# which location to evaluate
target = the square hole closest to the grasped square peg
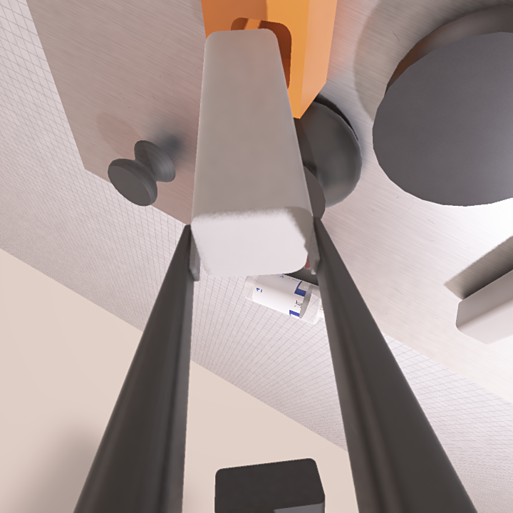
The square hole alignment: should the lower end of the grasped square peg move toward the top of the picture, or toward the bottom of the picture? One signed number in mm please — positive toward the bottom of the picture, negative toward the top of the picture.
2.3

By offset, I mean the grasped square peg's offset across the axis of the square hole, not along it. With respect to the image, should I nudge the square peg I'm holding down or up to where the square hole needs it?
down

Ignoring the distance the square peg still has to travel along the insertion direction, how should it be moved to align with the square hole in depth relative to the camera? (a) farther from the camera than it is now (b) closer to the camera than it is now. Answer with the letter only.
a

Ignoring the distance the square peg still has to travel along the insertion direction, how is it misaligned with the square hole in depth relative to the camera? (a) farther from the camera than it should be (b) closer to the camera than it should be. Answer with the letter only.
b

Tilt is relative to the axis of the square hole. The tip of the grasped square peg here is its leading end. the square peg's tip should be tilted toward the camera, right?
yes

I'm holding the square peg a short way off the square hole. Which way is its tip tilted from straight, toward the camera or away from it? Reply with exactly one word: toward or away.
away

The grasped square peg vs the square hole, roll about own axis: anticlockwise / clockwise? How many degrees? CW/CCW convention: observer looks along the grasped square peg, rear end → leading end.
clockwise, 1°

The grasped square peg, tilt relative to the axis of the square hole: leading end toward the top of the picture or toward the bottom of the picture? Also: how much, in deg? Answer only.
up, 21°

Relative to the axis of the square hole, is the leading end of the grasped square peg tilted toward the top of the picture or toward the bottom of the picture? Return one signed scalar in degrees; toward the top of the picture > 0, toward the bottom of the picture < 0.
21

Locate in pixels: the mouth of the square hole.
(260, 57)

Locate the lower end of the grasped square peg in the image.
(242, 68)

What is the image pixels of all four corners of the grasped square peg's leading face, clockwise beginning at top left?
(202, 32), (278, 27), (276, 99), (213, 103)

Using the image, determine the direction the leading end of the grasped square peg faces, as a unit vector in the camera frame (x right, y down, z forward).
[-0.05, -0.82, 0.57]

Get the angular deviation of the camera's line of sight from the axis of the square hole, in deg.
34°

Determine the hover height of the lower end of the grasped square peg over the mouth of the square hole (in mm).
26.5 mm

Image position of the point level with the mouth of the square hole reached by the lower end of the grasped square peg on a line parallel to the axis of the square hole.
(262, 50)
